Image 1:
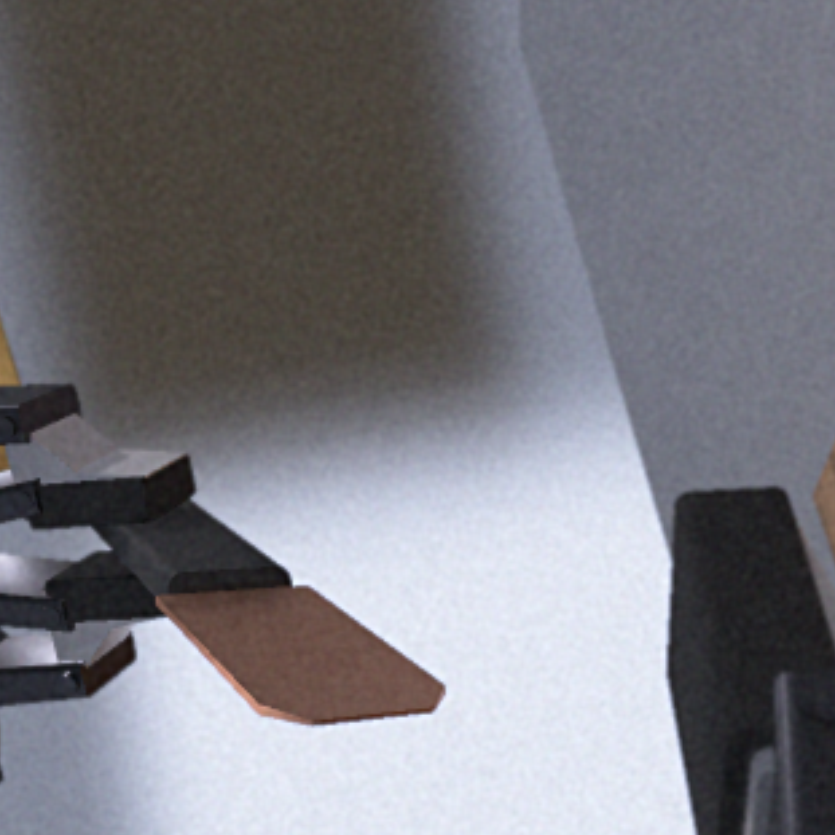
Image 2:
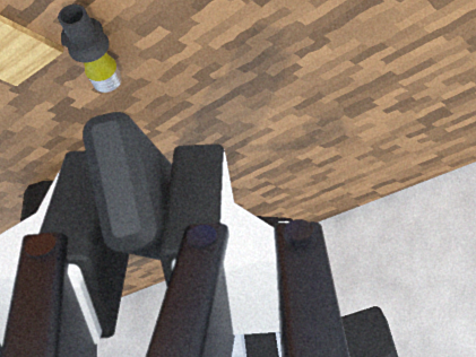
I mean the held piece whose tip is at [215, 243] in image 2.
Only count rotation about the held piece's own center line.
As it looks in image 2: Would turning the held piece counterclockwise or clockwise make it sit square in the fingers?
clockwise

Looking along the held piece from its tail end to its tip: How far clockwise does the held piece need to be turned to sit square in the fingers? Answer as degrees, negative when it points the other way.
11

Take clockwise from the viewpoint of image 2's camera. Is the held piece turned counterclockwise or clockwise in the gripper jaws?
counterclockwise
